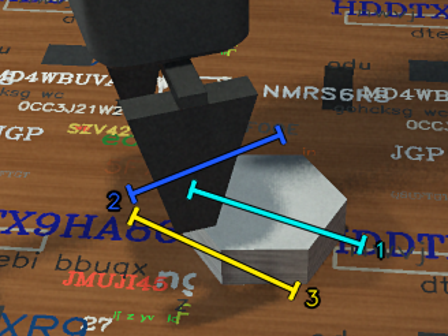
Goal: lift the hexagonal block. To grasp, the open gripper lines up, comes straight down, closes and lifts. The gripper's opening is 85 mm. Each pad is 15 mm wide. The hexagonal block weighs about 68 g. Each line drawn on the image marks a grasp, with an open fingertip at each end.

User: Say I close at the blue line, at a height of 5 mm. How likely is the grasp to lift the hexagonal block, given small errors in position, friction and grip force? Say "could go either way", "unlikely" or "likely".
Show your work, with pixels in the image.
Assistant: Open fingertips: (131, 194) and (280, 134)
Way in: clear.
Between the pads: nothing. They close 8 mm to the side of it.
Answer: unlikely
